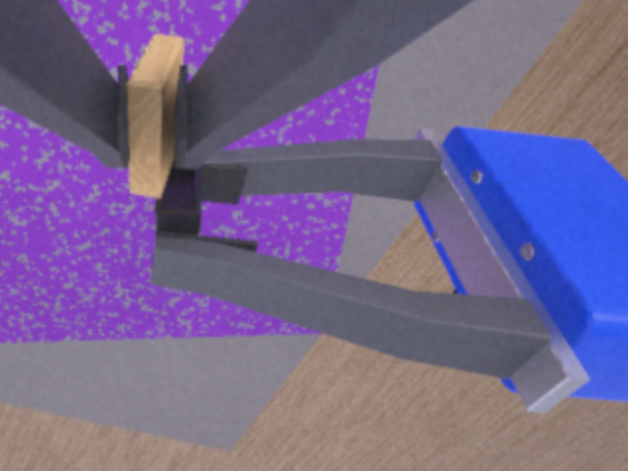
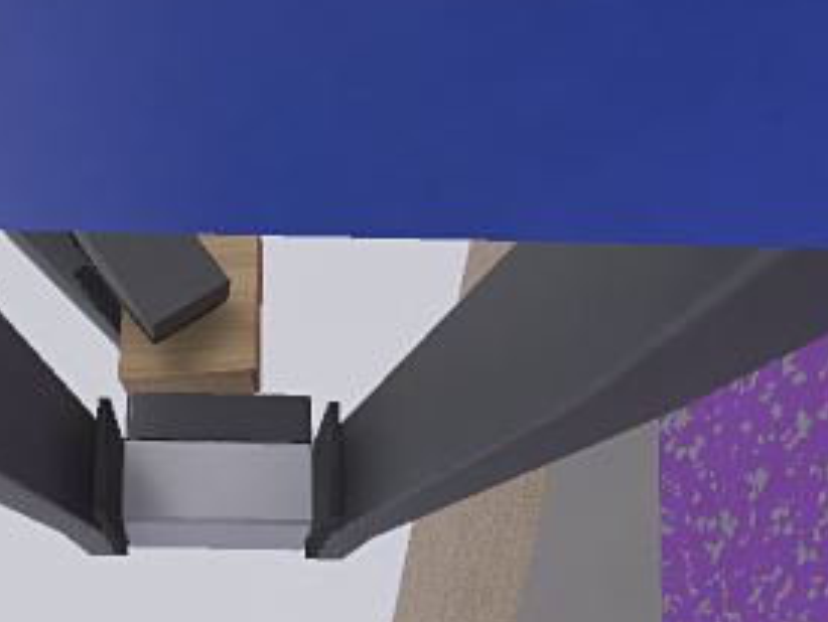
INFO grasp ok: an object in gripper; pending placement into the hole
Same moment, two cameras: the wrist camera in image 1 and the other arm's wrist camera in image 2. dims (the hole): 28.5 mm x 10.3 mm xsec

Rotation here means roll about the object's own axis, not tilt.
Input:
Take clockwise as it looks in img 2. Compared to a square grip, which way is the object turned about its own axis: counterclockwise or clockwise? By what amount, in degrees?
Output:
counterclockwise, 14.1°
